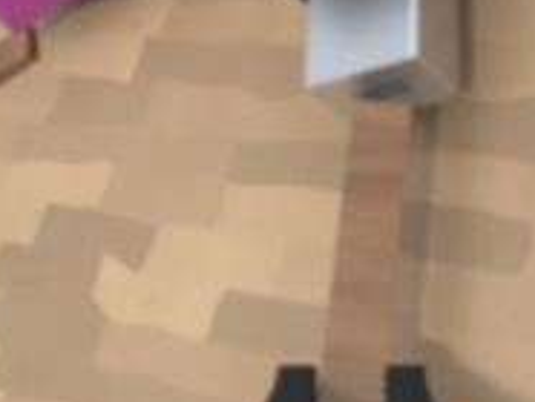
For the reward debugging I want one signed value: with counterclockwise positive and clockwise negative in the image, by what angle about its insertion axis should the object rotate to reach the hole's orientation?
31°

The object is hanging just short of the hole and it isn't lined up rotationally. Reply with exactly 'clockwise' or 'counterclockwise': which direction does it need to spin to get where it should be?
counterclockwise

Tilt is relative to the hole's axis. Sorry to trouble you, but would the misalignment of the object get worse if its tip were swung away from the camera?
No

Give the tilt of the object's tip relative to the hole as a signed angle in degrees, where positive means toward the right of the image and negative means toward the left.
+5°

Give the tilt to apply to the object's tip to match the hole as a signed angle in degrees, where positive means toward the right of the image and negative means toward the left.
-5°
